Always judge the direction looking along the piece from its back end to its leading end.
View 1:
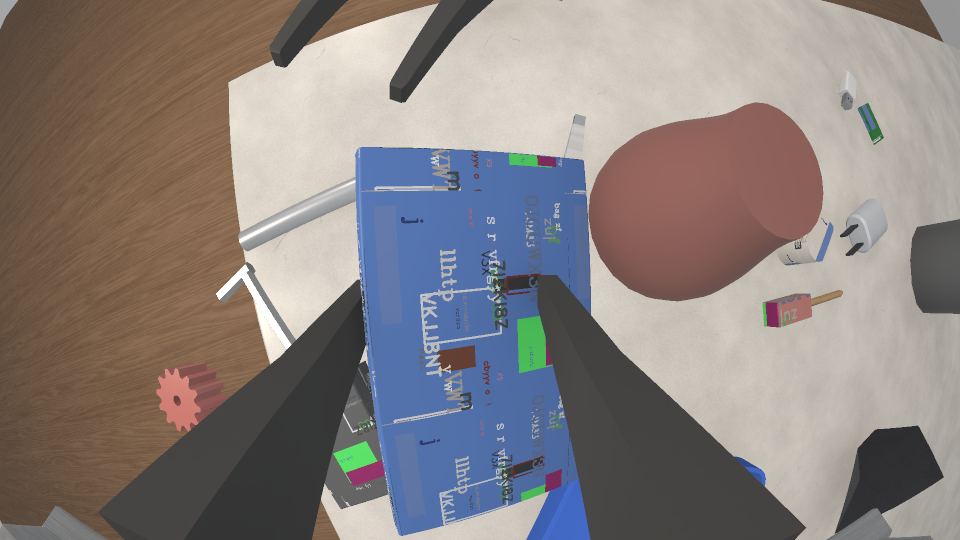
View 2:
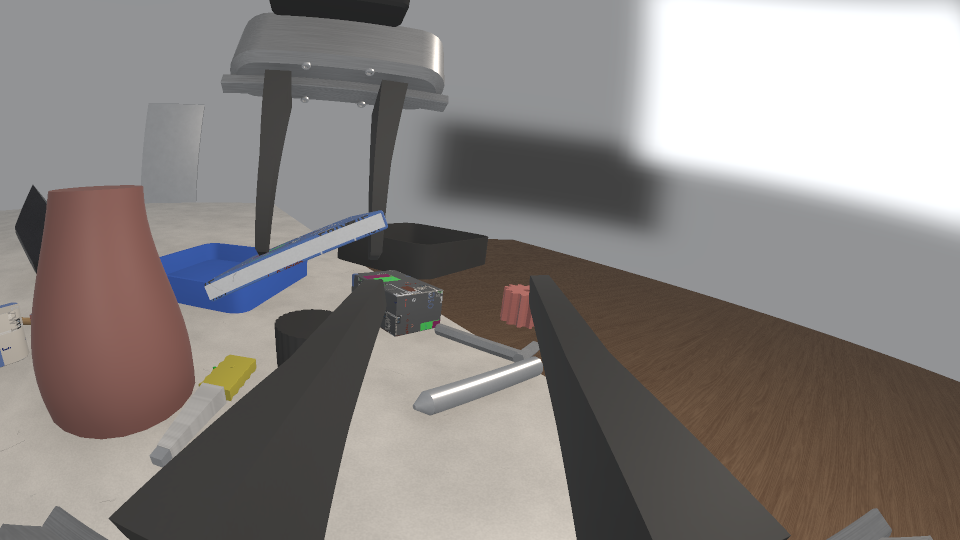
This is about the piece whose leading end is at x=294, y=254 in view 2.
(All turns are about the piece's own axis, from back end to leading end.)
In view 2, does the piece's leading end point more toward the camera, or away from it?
Toward

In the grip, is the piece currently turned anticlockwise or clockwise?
Clockwise
